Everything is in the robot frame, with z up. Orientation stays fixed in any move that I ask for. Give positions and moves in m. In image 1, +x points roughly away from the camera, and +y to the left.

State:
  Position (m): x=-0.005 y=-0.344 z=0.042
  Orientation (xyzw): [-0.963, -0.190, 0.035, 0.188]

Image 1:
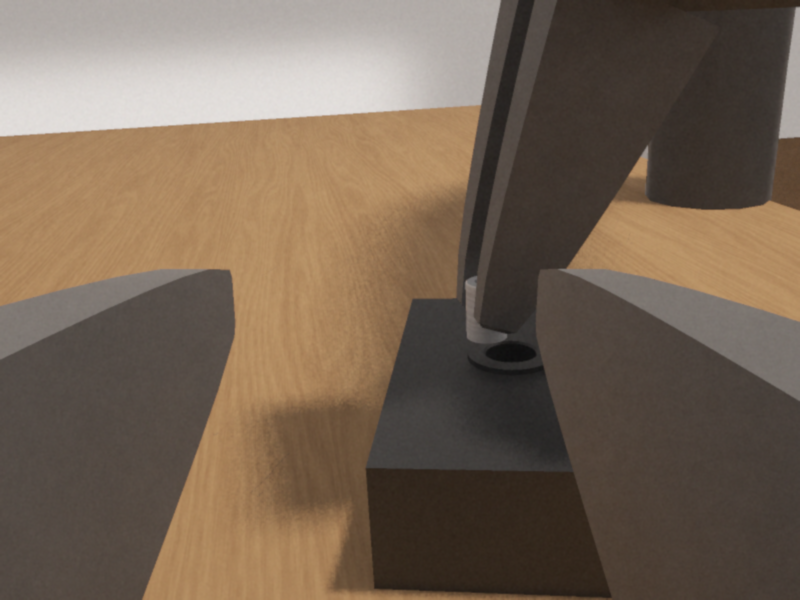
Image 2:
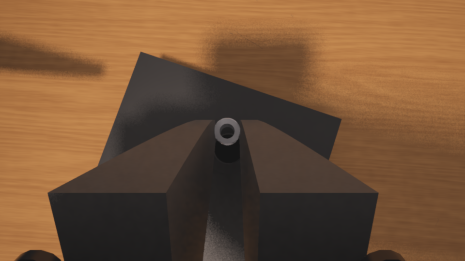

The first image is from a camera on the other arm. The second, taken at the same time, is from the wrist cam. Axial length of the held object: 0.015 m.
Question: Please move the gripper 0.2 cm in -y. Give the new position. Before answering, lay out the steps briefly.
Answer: Now at x=-0.005 y=-0.344 z=0.042
Move by x=0.000 y=-0.002 z=0.000
x: -0.005 + 0.000 = -0.005
y: -0.344 - 0.002 = -0.346
z: 0.042 + 0.000 = 0.042
So: x=-0.005 y=-0.346 z=0.042
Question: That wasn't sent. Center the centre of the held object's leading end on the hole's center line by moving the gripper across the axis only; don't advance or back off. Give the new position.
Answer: x=-0.002 y=-0.350 z=0.042
